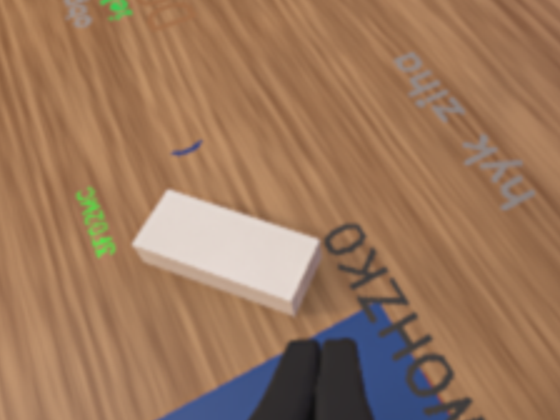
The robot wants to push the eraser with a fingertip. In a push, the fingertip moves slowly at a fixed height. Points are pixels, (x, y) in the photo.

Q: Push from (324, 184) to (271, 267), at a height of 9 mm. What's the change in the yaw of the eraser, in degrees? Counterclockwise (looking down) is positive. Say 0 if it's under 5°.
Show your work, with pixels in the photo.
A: In the photo, it goes mostly down.
The center of mass is at (229, 250).
The push's line passes right of the center of mass.
Pushing down, right of the center of mass, turns it clockwise.
Answer: -41
